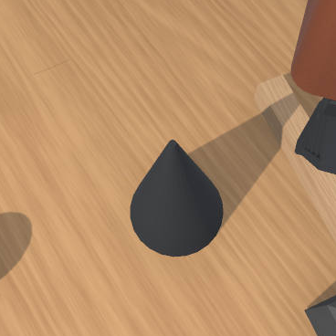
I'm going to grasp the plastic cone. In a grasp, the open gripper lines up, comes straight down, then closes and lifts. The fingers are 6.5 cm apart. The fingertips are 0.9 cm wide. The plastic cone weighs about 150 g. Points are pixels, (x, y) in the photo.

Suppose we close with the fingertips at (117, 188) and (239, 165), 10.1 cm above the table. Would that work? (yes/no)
no
